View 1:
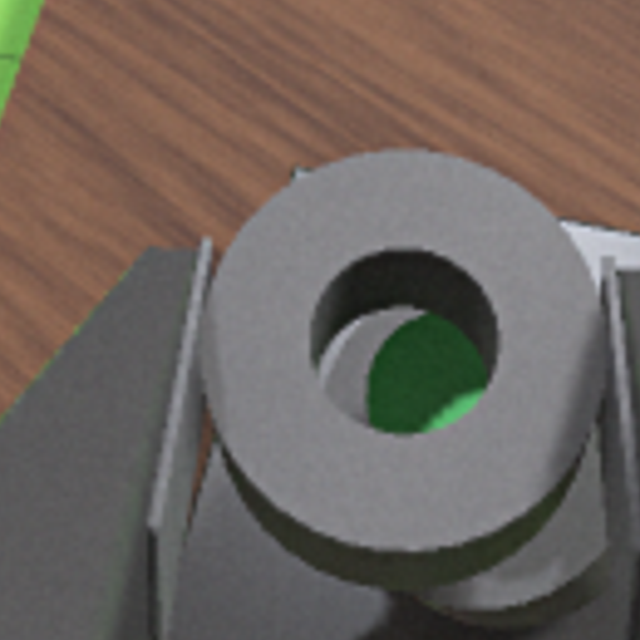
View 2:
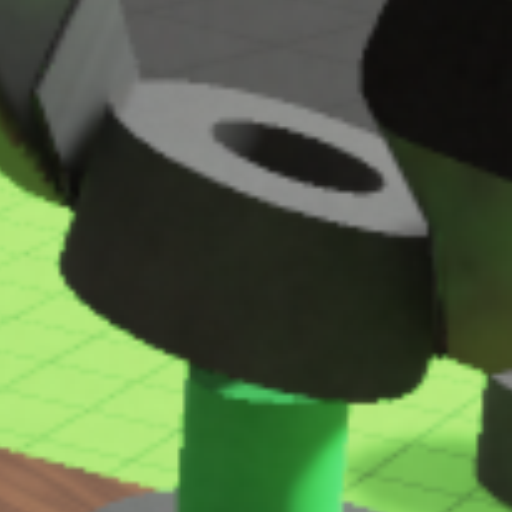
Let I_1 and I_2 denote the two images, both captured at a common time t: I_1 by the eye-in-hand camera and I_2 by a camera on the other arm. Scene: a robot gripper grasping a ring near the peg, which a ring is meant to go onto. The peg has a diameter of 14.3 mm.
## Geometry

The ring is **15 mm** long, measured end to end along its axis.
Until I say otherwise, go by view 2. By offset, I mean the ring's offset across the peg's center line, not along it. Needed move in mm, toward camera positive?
-0.8 mm

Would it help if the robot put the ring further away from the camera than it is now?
Yes

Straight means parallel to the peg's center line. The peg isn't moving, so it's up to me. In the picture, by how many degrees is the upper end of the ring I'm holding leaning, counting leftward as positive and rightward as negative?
-14°

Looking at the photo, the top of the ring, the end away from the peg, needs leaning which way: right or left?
left
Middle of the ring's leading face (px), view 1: [402, 393]
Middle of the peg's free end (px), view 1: [442, 389]
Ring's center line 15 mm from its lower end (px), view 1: [404, 339]
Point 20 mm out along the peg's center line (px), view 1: [390, 333]
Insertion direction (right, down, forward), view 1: [0.23, 0.47, 0.85]
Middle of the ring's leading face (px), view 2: [240, 319]
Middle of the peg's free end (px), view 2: [269, 374]
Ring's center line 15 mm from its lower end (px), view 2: [297, 156]
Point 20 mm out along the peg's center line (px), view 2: [287, 148]
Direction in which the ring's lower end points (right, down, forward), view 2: [-0.28, 0.86, 0.44]
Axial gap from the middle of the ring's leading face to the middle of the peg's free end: 5.0 mm
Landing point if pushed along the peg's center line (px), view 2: [236, 374]
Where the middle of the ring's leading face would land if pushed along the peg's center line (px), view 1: [414, 406]

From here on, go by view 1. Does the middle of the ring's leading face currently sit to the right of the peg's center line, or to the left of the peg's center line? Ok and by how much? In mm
Left, 2.6 mm
